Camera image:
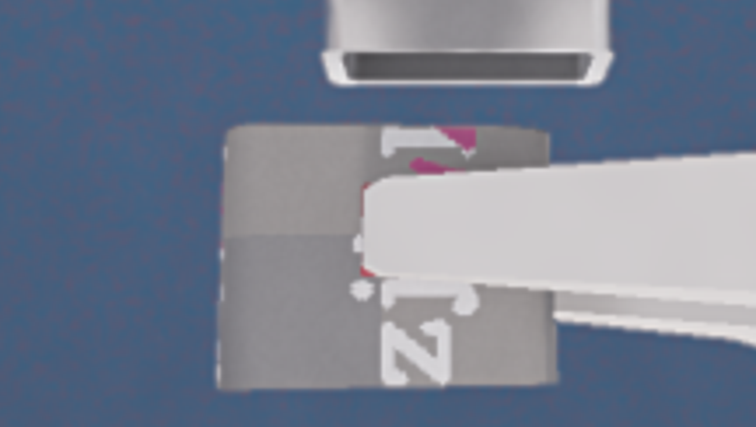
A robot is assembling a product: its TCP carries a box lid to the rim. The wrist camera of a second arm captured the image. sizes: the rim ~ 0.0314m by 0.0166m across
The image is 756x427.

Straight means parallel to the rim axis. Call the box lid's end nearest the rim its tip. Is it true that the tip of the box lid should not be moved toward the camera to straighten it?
Yes
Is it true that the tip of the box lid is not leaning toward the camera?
No
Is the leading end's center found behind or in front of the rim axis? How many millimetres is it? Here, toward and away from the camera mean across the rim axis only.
behind, 11.1 mm
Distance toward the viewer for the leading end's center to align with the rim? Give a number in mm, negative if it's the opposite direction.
11.1
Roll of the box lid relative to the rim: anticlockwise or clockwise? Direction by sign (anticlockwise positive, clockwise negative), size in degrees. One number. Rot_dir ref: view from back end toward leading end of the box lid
-10
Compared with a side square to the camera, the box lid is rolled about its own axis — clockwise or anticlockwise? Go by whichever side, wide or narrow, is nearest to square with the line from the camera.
clockwise
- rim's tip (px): (466, 67)
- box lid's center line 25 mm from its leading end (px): (384, 360)
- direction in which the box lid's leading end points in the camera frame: [-0.02, -0.96, 0.29]
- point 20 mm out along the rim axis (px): (467, 248)
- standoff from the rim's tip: 6.1 mm
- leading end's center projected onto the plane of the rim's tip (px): (384, 89)
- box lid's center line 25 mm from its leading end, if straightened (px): (380, 360)
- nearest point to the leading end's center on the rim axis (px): (467, 121)
